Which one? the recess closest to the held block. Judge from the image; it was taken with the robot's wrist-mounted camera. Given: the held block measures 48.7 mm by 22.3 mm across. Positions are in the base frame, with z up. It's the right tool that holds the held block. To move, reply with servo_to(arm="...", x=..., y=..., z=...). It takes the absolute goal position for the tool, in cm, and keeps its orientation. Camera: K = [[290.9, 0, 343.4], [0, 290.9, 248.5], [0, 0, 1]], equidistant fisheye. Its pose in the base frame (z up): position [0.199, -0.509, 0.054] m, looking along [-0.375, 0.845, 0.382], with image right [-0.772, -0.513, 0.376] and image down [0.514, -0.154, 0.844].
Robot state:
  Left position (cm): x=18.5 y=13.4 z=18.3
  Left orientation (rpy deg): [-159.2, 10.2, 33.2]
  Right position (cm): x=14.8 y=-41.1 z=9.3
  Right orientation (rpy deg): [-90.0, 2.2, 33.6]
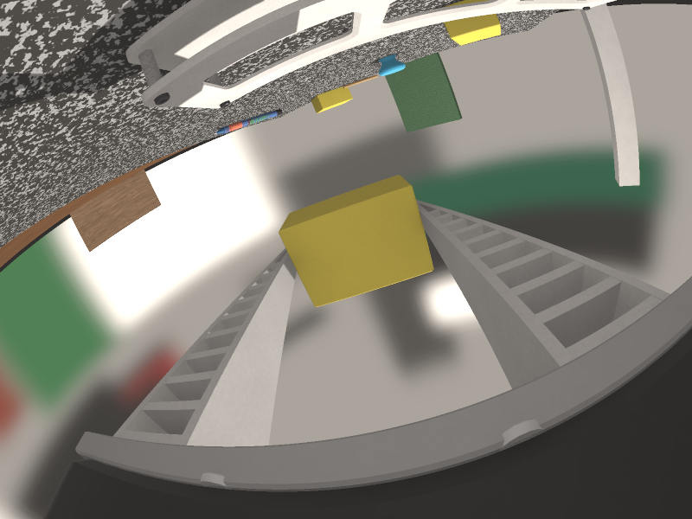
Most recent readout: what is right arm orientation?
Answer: [-90.0, 2.2, 33.6]
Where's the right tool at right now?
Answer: x=14.8 y=-41.1 z=9.3
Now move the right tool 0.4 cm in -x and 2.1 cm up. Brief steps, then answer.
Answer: Now at x=14.8 y=-41.1 z=9.3
Move by x=-0.4 y=0.0 z=2.1
x: 14.8 - 0.4 = 14.4
y: -41.1 + 0.0 = -41.1
z: 9.3 + 2.1 = 11.4
Answer: servo_to(arm="right", x=14.4, y=-41.1, z=11.4)
